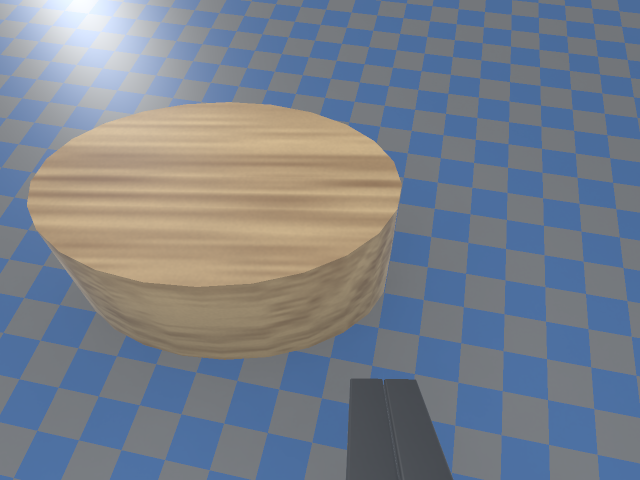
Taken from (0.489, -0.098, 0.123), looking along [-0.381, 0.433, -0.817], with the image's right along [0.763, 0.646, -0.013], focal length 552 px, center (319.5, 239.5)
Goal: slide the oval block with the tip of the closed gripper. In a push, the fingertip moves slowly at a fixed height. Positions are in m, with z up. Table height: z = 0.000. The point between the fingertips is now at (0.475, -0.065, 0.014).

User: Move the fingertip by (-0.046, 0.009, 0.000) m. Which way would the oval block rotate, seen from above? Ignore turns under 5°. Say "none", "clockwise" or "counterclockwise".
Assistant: none
